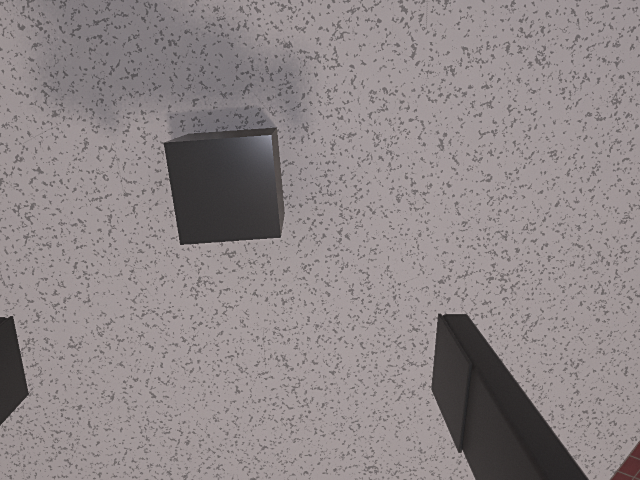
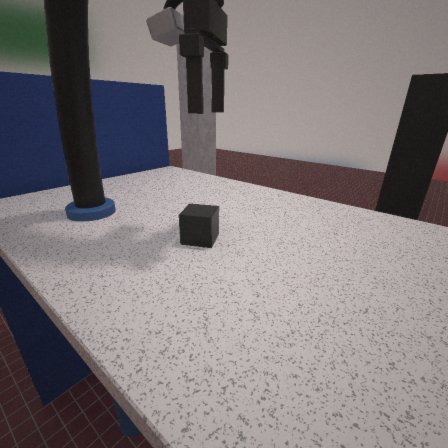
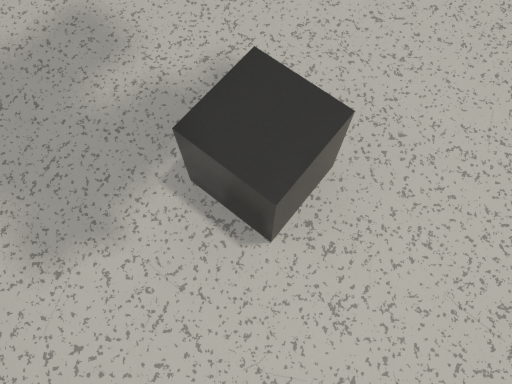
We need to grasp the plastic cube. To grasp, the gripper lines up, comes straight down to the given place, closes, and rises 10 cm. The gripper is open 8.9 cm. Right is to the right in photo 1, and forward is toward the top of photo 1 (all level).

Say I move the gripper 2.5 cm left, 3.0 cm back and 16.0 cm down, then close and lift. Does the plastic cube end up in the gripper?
No

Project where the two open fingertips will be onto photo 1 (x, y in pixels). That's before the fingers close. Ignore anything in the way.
[149, 250] and [310, 250]

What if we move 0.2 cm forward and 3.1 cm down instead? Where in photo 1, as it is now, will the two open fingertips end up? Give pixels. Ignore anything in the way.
[83, 289] and [406, 287]

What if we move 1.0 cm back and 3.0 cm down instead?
[89, 328] and [404, 326]
